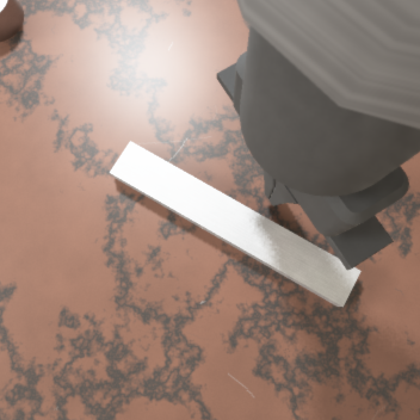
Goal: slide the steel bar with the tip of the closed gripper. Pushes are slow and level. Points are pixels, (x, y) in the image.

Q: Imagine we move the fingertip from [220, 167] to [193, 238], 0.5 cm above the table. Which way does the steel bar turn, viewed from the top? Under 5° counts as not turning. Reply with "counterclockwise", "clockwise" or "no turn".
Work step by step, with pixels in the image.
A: In the image, it goes mostly down.
The center of mass is at [231, 222].
The push's line passes left of the center of mass.
Pushing down, left of the center of mass, turns it counterclockwise.
Answer: counterclockwise
